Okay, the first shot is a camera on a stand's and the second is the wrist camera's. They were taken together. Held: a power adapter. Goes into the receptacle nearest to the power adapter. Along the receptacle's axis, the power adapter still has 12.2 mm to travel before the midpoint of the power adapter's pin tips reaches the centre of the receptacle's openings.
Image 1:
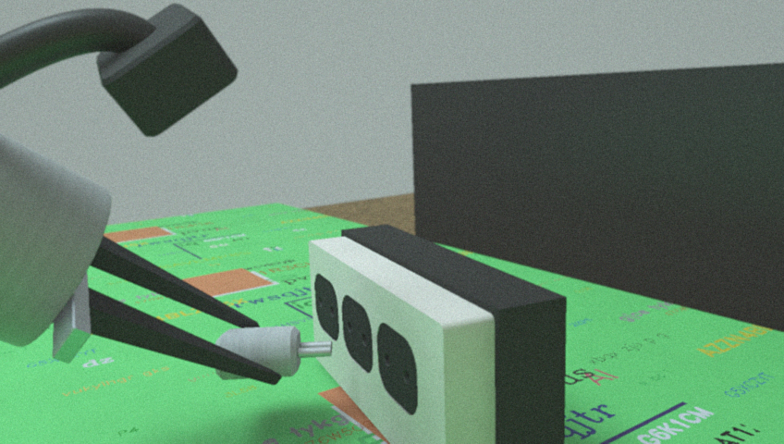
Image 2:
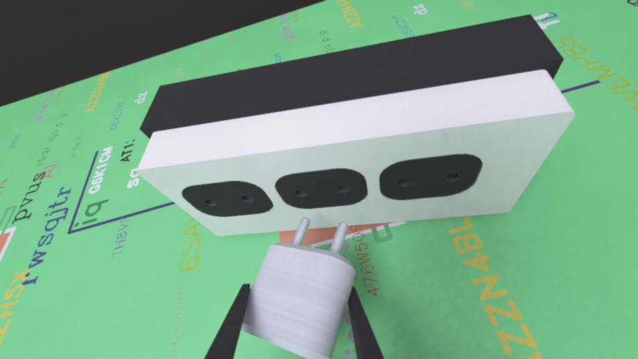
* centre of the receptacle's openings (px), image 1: [356, 333]
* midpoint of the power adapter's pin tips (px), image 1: [332, 348]
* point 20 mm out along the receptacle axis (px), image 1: [315, 340]
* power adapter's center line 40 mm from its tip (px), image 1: [243, 352]
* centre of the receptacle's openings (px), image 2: [322, 191]
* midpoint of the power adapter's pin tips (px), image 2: [324, 221]
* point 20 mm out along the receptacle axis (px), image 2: [321, 233]
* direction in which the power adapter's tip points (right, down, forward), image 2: [0.33, -0.81, 0.48]
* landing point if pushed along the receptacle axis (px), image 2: [324, 197]
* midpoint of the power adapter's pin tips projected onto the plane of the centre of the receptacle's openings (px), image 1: [357, 343]
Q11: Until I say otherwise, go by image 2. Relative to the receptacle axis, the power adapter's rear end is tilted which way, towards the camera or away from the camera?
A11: away
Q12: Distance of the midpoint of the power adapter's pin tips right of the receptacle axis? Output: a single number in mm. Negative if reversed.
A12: 1.1
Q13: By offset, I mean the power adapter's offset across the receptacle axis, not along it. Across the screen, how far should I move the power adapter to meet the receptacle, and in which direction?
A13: 1.1 mm to the left
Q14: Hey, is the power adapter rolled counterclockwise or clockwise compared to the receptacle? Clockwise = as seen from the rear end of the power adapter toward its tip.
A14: counterclockwise
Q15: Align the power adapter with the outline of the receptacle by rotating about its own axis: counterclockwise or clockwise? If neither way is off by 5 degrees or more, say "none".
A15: clockwise
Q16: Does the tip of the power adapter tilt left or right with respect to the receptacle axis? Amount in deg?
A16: right, 19 degrees
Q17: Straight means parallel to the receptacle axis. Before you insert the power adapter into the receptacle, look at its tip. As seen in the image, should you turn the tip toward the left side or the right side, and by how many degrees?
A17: The left side, 19 degrees
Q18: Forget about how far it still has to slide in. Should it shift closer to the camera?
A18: Yes
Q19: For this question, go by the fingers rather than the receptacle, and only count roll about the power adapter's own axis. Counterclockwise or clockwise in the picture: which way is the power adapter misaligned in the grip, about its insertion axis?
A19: counterclockwise
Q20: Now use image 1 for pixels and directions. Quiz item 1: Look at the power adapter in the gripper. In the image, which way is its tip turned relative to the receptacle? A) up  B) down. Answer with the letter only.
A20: B
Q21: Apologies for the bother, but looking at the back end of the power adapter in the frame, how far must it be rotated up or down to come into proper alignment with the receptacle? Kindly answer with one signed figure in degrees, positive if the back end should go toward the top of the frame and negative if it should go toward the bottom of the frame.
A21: -8°
